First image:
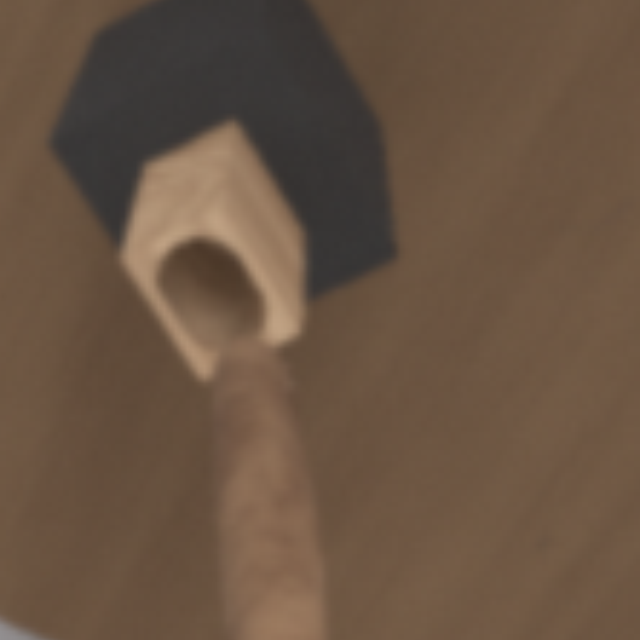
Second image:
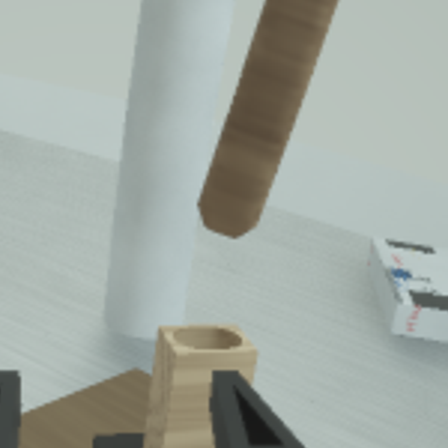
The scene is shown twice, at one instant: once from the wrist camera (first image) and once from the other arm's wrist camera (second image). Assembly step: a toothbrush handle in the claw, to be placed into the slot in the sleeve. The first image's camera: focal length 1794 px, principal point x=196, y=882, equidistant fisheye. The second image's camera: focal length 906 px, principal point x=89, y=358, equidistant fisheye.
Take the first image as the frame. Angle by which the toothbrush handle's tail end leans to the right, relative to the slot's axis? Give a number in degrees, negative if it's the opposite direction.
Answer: +2
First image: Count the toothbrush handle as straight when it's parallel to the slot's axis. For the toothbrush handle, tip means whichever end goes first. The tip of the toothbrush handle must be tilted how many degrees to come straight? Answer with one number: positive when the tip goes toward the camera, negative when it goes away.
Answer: +12°
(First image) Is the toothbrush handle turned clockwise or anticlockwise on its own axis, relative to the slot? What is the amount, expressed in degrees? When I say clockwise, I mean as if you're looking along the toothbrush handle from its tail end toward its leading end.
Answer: 27° clockwise
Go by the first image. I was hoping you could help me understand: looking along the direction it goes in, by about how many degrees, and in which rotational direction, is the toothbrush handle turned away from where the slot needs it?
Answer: 27° clockwise
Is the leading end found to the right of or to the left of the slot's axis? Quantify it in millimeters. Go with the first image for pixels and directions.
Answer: 5.9 mm right
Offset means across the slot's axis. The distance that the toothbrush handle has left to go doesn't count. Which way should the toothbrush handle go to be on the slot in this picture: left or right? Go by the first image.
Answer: left
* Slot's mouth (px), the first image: x=212, y=295
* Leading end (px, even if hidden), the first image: x=250, y=388
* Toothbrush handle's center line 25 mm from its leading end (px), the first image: x=257, y=448
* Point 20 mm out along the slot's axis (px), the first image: x=204, y=358
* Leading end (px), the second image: x=221, y=230
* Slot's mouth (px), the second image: x=207, y=338
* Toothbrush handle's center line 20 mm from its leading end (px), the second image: x=250, y=148
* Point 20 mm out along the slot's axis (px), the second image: x=219, y=259
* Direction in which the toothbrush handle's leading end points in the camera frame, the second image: [-0.25, 0.81, 0.54]
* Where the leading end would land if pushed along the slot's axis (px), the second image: x=204, y=348
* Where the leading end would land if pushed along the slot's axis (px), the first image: x=257, y=293
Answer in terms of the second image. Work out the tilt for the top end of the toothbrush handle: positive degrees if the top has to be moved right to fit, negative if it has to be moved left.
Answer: -11°
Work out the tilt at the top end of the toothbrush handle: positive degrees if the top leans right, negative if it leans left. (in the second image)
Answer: +11°
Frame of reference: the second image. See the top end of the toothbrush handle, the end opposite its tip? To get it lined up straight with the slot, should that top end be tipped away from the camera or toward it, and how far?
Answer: Away from the camera, 5 degrees.
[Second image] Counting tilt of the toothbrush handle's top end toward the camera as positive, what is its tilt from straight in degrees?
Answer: 5°
